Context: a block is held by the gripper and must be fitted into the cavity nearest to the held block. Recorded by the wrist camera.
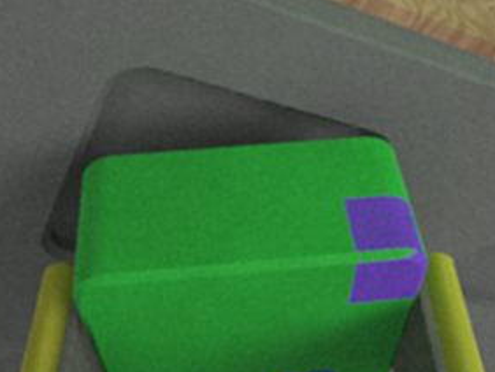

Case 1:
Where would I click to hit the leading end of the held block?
x=242, y=233
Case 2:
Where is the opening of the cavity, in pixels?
x=211, y=202
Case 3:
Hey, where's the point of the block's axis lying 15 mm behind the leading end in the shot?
x=251, y=316
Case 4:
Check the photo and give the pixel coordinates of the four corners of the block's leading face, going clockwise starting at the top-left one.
x=86, y=157, x=388, y=134, x=356, y=288, x=130, y=309
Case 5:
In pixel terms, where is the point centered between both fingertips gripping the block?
x=250, y=300
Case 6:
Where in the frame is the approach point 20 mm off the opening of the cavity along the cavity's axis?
x=219, y=306
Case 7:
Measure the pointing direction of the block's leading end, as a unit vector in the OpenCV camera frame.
[-0.11, -0.75, 0.66]
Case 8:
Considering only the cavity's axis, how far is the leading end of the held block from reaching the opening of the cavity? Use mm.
6.5 mm
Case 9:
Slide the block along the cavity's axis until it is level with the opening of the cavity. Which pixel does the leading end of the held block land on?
x=239, y=203
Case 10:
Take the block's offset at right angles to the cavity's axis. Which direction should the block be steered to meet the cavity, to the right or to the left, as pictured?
It should be steered to the left.
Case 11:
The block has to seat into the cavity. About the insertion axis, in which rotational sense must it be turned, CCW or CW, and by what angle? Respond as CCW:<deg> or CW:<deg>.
CW:26
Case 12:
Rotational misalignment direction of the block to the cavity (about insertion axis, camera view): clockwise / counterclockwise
counterclockwise
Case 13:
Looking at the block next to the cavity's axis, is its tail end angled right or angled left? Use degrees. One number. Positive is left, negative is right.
0
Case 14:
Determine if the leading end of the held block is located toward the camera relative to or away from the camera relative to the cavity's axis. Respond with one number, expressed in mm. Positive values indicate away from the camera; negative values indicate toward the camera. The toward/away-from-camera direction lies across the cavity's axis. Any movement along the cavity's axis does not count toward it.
0.9
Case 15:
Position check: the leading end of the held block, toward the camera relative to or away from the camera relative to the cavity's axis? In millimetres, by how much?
0.9 mm away
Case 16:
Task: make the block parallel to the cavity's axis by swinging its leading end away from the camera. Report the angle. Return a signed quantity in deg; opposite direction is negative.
1
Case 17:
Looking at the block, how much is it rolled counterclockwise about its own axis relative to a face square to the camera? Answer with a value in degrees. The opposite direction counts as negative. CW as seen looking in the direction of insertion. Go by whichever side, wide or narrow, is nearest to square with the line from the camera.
-2
